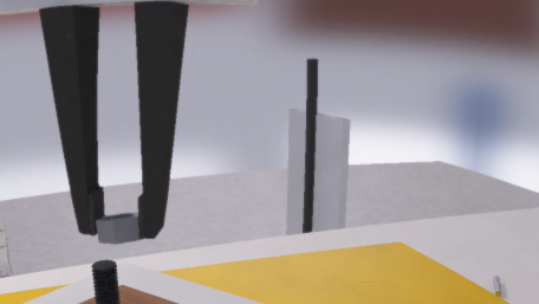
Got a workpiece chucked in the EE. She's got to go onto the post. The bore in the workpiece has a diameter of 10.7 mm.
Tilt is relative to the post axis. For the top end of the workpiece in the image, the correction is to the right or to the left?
right

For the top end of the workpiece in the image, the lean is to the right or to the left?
left

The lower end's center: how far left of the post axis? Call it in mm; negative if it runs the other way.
-7.9

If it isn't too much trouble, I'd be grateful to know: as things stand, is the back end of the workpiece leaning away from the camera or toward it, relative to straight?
Away

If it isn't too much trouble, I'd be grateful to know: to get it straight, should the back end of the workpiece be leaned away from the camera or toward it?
Toward

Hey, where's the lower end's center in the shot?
x=123, y=239

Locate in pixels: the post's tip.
x=104, y=264

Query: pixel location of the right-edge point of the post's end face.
x=116, y=262

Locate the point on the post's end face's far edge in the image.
x=103, y=259

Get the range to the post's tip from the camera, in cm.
21.7 cm

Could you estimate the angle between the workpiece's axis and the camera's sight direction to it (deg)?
79.1°

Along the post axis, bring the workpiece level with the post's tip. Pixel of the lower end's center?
x=124, y=263

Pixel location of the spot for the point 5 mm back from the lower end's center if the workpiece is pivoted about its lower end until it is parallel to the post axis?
x=122, y=226
